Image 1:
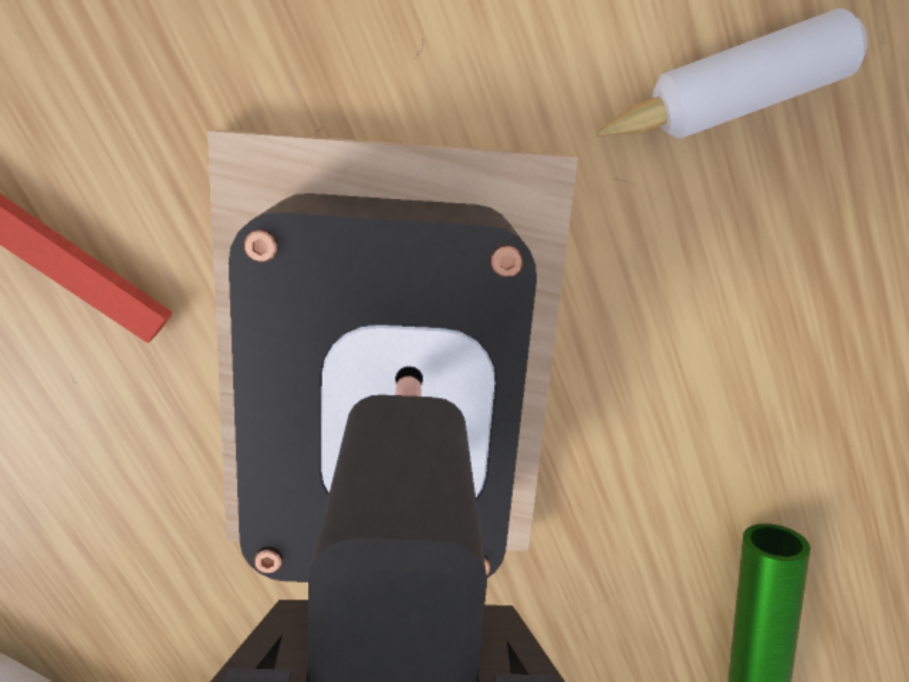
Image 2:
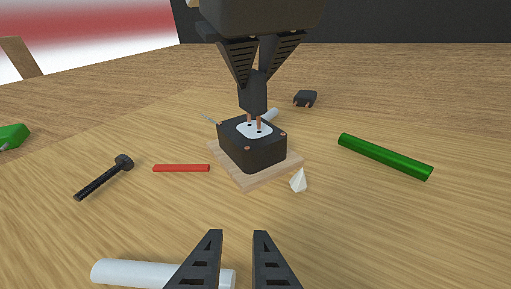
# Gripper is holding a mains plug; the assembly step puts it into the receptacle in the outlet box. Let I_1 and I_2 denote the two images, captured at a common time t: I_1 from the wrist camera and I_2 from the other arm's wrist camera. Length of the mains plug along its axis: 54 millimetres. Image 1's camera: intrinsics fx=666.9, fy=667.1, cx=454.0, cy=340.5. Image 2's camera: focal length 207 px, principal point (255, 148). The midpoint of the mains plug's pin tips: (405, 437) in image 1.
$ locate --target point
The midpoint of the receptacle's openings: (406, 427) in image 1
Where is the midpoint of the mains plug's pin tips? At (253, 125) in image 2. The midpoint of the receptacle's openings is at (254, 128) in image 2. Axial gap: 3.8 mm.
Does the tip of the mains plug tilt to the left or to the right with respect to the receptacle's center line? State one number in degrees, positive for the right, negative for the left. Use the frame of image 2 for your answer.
0
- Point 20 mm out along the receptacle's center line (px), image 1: (403, 487)
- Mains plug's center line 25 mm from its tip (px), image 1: (401, 521)
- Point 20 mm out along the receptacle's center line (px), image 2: (252, 110)
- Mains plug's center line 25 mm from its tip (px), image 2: (252, 101)
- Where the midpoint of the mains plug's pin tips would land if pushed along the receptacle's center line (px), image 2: (254, 128)
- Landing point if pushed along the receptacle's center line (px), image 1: (406, 427)
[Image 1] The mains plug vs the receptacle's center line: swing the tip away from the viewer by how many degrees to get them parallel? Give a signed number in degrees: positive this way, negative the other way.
0
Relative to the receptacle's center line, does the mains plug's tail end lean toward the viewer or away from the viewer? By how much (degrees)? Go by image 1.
0°
